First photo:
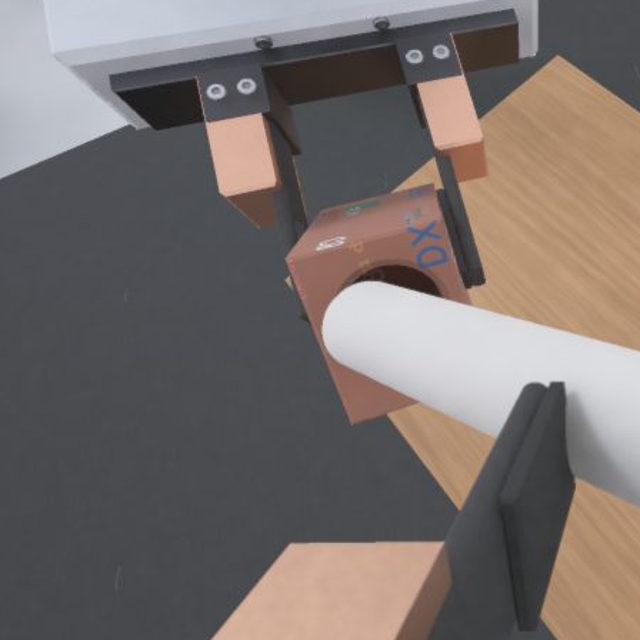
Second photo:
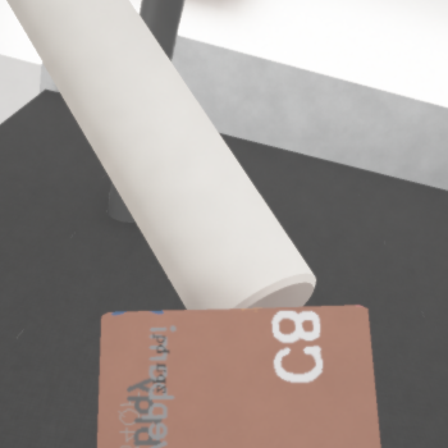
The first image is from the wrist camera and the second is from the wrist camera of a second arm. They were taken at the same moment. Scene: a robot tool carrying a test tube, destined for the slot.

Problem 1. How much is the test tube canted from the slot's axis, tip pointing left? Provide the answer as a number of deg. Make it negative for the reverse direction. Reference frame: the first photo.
26
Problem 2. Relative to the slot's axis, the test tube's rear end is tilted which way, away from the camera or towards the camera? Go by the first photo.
towards
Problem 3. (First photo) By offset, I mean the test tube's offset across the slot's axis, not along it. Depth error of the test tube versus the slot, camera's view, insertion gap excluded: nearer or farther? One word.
farther
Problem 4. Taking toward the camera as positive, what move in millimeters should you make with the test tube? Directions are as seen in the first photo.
2.0 mm
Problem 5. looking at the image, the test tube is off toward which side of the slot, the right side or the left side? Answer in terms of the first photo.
the left side
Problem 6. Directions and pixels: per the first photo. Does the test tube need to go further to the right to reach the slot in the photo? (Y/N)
Y
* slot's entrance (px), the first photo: (394, 312)
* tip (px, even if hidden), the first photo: (367, 324)
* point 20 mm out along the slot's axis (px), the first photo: (392, 338)
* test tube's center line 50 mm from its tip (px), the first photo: (477, 365)
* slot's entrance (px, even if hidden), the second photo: (229, 347)
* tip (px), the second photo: (264, 317)
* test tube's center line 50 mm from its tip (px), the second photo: (136, 112)
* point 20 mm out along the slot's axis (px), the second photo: (226, 243)
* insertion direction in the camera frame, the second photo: [0.02, 0.96, -0.27]
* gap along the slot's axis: 0.0052 m
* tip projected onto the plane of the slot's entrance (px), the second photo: (265, 345)
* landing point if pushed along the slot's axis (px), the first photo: (368, 317)
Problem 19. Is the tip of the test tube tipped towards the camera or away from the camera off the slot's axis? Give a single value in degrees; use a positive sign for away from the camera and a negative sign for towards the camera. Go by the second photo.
-1
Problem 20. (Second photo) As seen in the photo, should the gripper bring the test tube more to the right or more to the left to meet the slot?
It should bring it more to the left.
